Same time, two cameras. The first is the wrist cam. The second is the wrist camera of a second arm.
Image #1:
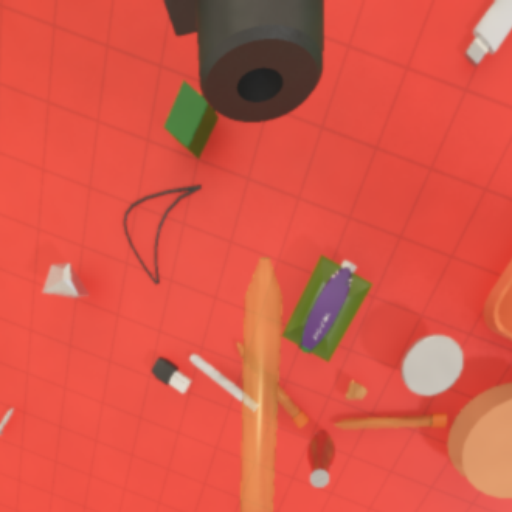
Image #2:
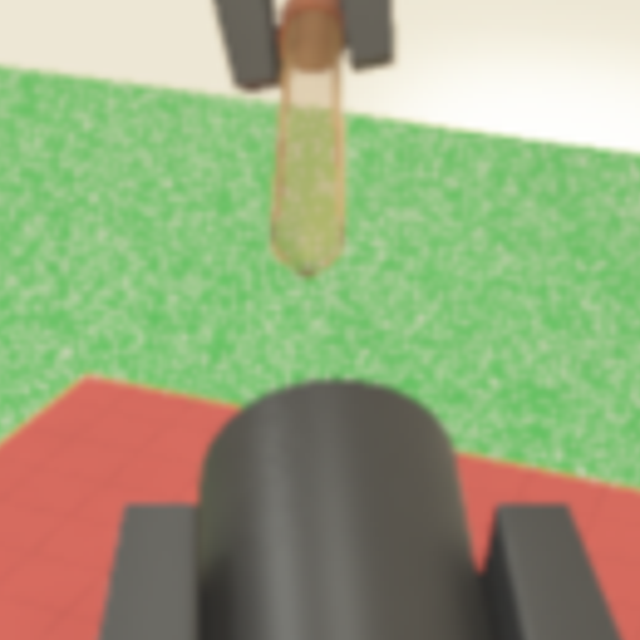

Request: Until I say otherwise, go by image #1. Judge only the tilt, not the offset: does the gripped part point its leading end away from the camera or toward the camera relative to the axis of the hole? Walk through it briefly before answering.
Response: If it were straight, the gripped part would be seen about 72° from end-on
It's seen about 79° from end-on
Its back end leans 79 - 72 = 7° away from the camera, so its leading end points toward the camera
Final answer: Toward
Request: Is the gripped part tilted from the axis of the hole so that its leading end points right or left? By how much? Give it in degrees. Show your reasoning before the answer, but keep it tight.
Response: Leading end at (264, 258)
50 mm back along its center line: (257, 474)
If it were straight, that would be at (268, 477)
The difference has a component of 11.2 px left
At about 3.77 px/mm, that's 11.2 / 3.77 = 3.0 mm
Its back end leans asin(3.0 / 50) = 3° that way, so its leading end points right
Final answer: Right, 3°
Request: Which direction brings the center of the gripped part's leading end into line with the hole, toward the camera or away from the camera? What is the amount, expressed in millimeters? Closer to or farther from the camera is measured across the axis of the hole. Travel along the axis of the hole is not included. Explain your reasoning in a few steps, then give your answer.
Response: Image #1: leading end at (264, 258), hole at (259, 85)
Image #2: leading end at (306, 269), hole at (328, 474)
Let g be the gap along the axis, d the offset away from image #1's camera, and s the offset to the right in image #1
s ≈ 0.4 mm
In image #1 it looks 27.6 mm out along the axis: 0.86 g + 0.51 d = 27.6
In image #2 it looks 24.0 mm out along the axis: 0.66 g - 0.75 d + 0.03 s = 24.0
Solving: g = 33.6 mm, d = -2.5 mm
Final answer: Away, 2.5 mm
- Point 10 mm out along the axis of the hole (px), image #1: (261, 142)
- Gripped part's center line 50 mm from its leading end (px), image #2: (311, 103)
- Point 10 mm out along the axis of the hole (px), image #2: (322, 412)
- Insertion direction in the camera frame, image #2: [0.00, 0.74, -0.67]
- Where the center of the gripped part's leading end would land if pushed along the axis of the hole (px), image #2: (323, 456)
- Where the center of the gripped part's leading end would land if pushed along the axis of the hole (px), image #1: (261, 77)
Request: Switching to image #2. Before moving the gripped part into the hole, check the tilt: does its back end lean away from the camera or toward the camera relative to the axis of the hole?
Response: Away
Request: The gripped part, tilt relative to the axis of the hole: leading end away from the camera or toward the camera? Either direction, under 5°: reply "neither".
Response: Toward
